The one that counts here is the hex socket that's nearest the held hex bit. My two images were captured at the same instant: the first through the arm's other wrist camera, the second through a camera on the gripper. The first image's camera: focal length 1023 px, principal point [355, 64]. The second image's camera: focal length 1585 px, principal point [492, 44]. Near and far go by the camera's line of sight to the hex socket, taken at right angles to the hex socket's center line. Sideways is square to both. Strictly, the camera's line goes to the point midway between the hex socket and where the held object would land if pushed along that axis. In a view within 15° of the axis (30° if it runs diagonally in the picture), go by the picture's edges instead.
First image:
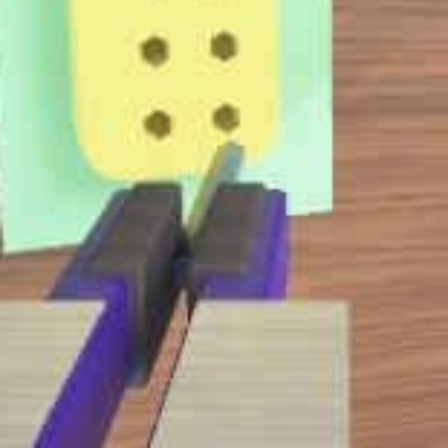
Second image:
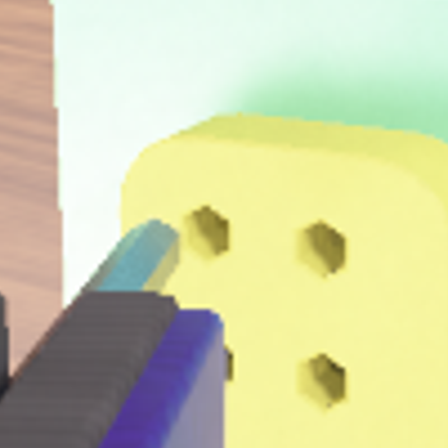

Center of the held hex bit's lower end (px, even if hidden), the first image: [231, 153]
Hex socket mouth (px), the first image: [227, 119]
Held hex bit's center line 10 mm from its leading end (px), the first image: [226, 168]
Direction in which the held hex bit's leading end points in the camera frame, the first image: [0.00, -0.23, 0.97]
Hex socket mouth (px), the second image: [205, 233]
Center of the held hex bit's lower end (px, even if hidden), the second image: [155, 244]
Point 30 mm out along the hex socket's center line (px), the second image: [61, 315]
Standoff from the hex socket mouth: 16 mm
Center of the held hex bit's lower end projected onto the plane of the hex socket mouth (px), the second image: [224, 206]
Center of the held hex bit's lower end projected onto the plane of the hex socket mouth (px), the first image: [215, 136]
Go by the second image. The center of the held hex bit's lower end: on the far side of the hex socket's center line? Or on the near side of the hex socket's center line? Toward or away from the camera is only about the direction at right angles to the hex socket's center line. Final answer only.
Near side
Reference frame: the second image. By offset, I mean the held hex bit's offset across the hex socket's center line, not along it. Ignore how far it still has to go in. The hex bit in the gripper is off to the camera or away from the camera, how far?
To the camera, 5 mm.
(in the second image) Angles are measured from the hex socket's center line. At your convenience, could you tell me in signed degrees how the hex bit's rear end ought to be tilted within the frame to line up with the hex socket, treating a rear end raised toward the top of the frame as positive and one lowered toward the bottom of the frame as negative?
+9°
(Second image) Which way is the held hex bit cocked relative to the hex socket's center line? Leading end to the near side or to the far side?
Far side
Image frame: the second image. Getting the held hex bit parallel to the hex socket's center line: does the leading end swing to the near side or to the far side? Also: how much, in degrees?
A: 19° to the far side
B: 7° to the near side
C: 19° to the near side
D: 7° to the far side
C
